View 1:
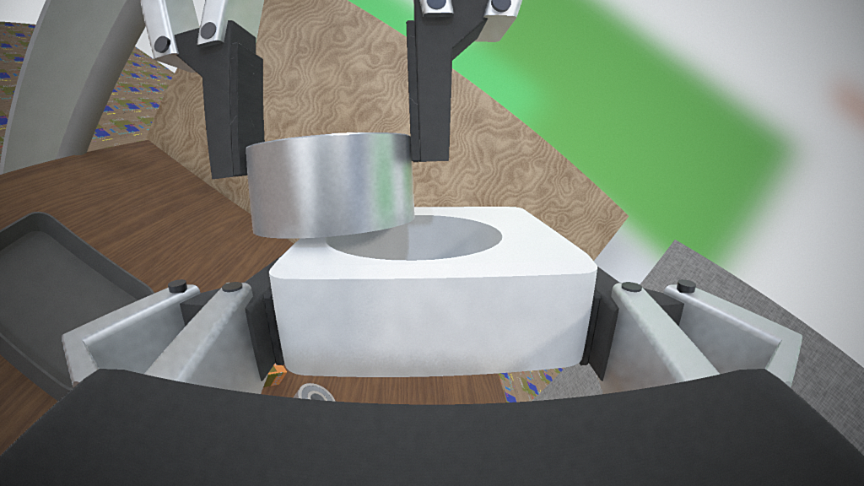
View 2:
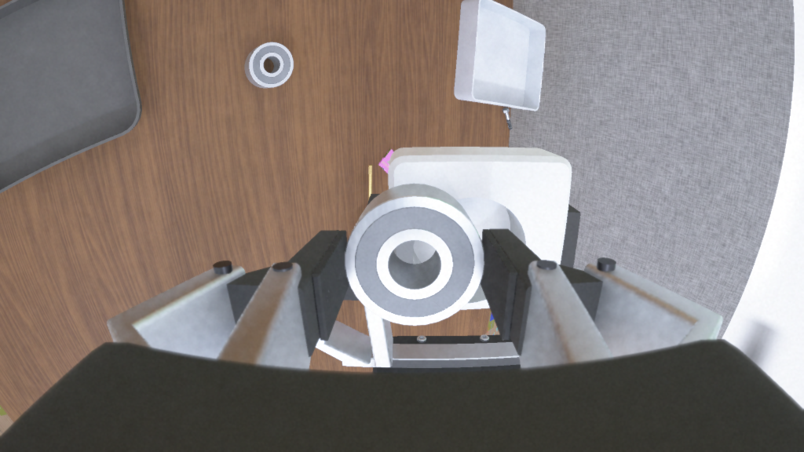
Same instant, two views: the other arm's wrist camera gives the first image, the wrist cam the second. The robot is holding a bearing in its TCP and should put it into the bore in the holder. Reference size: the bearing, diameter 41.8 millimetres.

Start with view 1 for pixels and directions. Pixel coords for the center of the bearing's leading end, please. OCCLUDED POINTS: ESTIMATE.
[333, 221]
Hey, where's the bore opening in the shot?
[413, 232]
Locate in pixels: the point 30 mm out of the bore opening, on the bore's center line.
[412, 106]
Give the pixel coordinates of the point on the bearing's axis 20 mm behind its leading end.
[328, 143]
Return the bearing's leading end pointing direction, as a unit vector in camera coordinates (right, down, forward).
[0.04, 0.98, 0.21]
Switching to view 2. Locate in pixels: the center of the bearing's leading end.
[414, 242]
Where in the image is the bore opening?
[470, 253]
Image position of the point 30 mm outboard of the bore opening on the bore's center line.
[489, 296]
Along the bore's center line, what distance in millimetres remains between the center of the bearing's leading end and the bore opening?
1.7 mm
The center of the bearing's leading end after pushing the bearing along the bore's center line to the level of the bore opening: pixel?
[414, 240]
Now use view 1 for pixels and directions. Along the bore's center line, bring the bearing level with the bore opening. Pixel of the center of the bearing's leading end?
[333, 228]
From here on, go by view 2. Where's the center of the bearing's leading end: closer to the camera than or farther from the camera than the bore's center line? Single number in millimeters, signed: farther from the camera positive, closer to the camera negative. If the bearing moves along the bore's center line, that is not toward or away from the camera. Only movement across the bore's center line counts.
-11.1
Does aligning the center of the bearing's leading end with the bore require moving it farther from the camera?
yes
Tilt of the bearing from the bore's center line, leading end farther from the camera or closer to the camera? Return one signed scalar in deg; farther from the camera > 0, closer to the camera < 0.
4
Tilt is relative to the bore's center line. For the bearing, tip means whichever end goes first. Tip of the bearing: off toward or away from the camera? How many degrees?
Away, 4°
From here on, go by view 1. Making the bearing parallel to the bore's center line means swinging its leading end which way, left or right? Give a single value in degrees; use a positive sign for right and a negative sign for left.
-2
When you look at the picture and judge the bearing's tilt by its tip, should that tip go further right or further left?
The tip should go further left.
